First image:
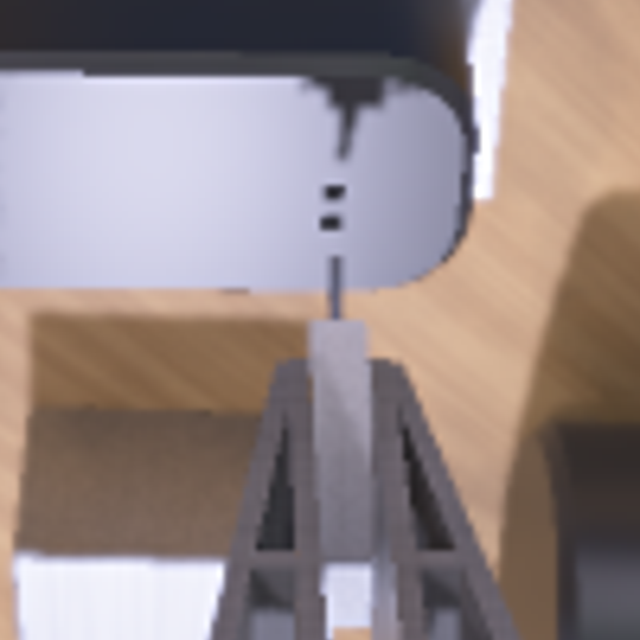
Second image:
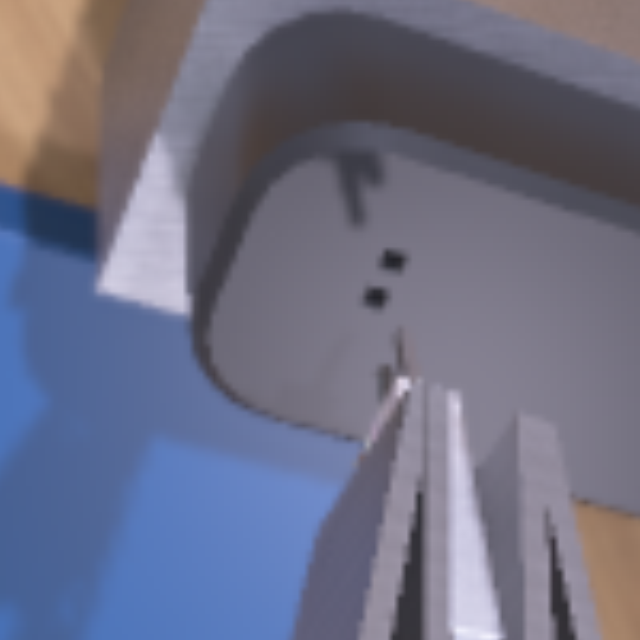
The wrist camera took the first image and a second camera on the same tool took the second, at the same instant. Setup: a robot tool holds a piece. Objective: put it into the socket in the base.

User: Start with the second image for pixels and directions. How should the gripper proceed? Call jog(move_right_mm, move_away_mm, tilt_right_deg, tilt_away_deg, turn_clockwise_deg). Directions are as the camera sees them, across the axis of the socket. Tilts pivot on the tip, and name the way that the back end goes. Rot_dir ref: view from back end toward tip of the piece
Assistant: jog(0.1, -0.2, 0, 0, 0)
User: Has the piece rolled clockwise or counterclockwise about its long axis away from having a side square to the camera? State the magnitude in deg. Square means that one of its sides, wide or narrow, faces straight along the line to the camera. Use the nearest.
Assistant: Unclear from this view: somewhere between 43° clockwise and 13° clockwise. A closer look or another angle would help.
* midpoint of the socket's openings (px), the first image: (332, 207)
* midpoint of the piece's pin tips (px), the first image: (334, 276)
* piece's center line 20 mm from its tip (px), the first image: (339, 451)
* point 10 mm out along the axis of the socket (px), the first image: (334, 285)
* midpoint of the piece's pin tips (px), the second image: (393, 352)
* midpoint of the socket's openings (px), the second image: (383, 280)
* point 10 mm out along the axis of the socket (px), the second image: (395, 357)
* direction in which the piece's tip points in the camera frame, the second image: [-0.14, -0.66, 0.74]
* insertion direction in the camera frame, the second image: [-0.14, -0.66, 0.73]
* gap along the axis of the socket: 9.1 mm
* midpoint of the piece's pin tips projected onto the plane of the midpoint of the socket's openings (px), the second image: (383, 282)
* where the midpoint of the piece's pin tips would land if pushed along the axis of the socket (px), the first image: (332, 205)
